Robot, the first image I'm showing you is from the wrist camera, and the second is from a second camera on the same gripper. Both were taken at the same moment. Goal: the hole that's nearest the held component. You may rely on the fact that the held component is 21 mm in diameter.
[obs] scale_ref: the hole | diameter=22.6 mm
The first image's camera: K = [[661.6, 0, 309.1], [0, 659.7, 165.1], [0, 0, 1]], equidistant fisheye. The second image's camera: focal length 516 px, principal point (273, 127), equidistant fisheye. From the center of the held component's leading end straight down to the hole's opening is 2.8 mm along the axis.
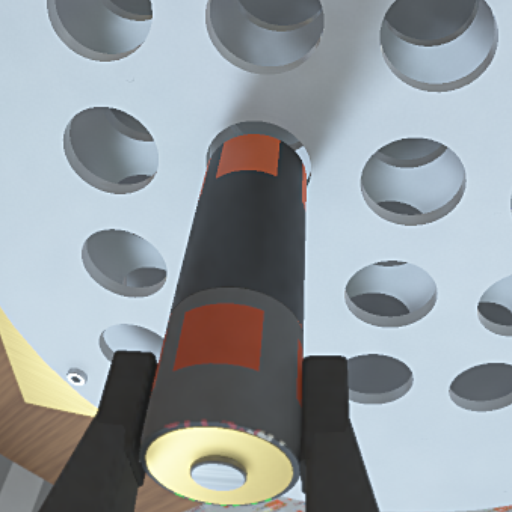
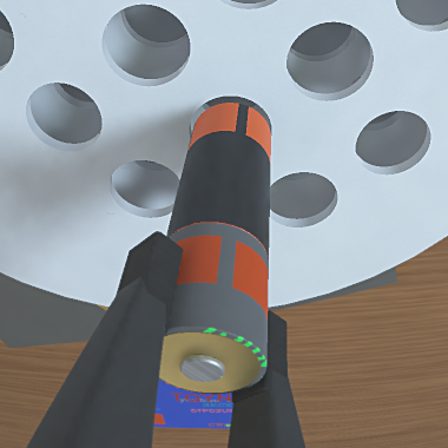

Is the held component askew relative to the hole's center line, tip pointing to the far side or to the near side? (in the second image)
Far side

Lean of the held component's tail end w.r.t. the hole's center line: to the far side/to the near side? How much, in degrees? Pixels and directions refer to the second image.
Near side, 2°

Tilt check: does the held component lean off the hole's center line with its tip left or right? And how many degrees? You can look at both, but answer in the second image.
Right, 4°

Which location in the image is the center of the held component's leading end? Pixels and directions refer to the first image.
(256, 177)

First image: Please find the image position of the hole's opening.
(258, 167)

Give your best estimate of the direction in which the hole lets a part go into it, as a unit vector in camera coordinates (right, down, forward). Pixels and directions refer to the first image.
[0.08, -0.54, 0.84]

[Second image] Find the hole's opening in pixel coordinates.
(230, 131)

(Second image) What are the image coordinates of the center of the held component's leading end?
(231, 136)

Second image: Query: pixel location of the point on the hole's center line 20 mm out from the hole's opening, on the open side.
(229, 178)

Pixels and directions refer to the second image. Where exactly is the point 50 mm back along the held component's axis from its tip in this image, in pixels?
(213, 277)

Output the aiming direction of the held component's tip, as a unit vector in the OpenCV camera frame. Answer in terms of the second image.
[0.01, -0.52, 0.85]

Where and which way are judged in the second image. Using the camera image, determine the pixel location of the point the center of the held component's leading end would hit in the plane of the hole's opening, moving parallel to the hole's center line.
(231, 130)

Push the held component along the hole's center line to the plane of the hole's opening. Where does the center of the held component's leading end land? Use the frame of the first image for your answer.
(258, 169)
